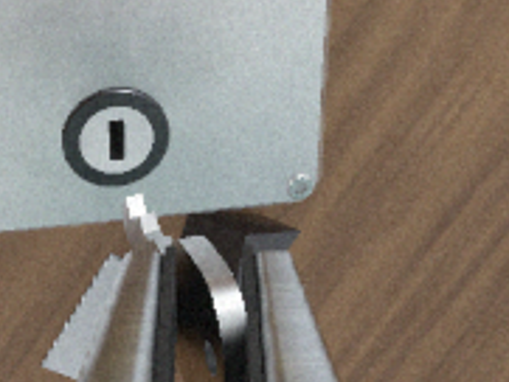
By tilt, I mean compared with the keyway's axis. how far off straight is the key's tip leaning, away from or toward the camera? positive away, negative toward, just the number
+4.0°
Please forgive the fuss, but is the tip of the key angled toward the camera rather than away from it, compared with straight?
No
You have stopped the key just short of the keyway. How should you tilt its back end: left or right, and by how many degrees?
Left, 11.0°
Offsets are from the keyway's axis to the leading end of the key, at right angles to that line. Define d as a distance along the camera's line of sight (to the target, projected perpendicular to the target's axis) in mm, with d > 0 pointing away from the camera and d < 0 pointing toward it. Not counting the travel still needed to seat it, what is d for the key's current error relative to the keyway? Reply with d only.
1.9
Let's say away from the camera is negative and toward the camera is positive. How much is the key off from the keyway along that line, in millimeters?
-1.9 mm
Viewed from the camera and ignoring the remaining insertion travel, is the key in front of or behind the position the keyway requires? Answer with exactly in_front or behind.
behind
